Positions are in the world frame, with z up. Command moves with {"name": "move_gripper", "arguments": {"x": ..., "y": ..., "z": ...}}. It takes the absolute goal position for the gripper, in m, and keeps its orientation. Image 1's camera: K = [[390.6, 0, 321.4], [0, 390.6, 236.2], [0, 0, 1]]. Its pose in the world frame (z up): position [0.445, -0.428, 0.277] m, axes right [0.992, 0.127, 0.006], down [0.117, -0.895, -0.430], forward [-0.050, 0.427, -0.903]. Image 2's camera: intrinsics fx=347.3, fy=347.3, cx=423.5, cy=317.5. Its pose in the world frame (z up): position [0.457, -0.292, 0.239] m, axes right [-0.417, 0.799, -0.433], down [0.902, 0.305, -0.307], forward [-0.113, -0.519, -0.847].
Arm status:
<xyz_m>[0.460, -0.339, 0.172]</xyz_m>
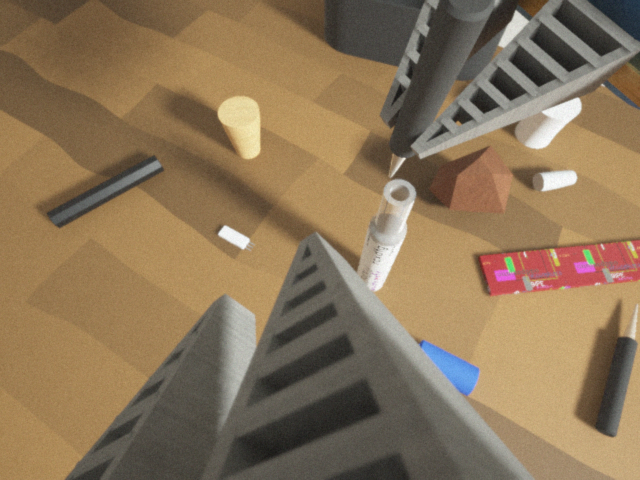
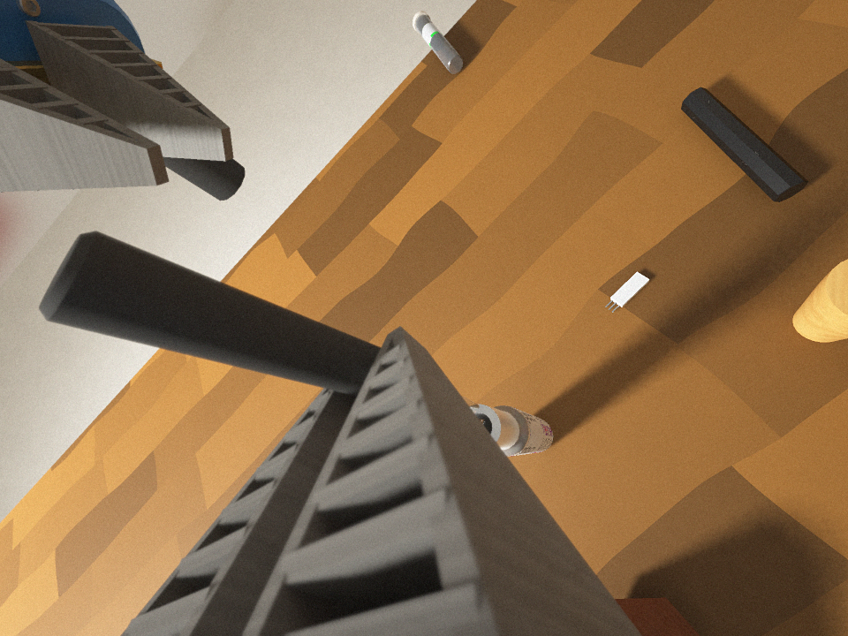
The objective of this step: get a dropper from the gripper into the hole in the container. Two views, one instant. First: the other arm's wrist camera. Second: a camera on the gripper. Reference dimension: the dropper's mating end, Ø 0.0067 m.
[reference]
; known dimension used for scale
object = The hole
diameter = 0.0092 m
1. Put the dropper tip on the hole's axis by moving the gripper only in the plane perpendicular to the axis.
{"name": "move_gripper", "arguments": {"x": 0.466, "y": -0.340, "z": 0.172}}

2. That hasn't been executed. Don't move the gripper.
{"name": "move_gripper", "arguments": {"x": 0.460, "y": -0.339, "z": 0.172}}
